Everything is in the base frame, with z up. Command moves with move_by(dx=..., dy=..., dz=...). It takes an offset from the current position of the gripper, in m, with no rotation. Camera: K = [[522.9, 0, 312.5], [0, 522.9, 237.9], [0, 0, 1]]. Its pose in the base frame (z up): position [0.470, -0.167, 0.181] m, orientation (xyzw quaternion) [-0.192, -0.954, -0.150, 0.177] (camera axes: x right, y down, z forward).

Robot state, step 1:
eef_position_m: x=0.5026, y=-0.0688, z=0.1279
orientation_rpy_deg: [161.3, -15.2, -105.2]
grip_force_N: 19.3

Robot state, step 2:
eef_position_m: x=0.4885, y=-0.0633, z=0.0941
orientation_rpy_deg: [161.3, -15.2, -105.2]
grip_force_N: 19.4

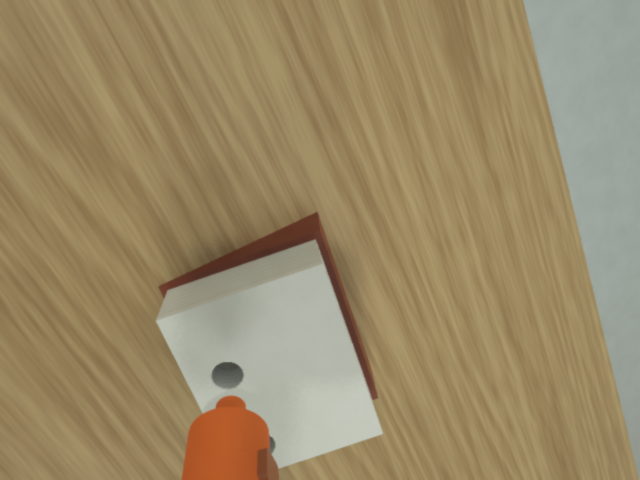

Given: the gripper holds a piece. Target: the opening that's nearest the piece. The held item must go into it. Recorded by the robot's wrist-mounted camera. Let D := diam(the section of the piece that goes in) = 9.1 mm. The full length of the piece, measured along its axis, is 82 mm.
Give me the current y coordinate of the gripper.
-0.0633
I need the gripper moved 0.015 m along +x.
move_by(dx=0.0150, dy=0.0000, dz=0.0000)
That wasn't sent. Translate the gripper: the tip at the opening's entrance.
move_by(dx=-0.0032, dy=-0.0016, dz=-0.0140)
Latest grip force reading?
19.4 N
